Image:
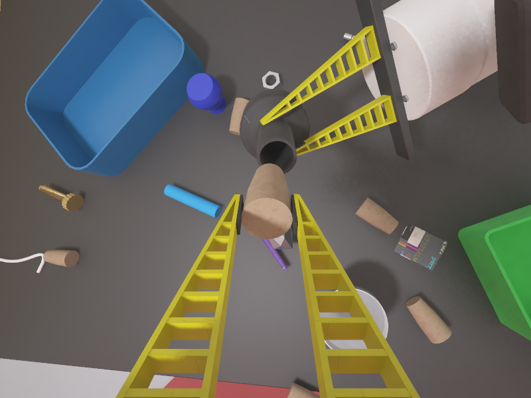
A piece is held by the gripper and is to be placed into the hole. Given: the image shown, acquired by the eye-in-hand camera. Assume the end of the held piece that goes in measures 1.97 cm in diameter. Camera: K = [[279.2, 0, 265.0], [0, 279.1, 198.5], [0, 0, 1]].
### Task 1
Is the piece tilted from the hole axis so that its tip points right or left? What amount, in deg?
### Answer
2° right
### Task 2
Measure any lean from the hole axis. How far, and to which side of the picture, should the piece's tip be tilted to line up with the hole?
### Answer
2° to the left
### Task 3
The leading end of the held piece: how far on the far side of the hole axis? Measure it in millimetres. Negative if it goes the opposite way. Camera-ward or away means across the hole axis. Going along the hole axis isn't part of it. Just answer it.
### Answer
1.3
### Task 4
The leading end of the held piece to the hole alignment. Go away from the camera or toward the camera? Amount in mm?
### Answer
1.3 mm toward
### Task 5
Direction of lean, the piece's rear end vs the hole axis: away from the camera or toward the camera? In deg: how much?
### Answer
0°
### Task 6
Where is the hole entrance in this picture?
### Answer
[276, 157]
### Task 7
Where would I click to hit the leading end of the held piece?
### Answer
[269, 176]
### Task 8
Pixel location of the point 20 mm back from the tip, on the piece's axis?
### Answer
[268, 196]
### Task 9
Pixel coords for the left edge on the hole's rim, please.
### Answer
[259, 158]
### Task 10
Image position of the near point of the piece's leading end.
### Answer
[268, 163]
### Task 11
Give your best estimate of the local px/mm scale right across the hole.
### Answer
1.7
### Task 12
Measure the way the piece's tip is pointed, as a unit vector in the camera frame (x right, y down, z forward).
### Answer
[0.04, -0.53, 0.84]
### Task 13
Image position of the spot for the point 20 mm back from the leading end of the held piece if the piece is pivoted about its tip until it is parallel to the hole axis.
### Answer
[269, 196]
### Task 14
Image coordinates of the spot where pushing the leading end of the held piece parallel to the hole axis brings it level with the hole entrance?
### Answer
[269, 159]
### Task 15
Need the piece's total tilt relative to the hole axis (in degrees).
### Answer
2
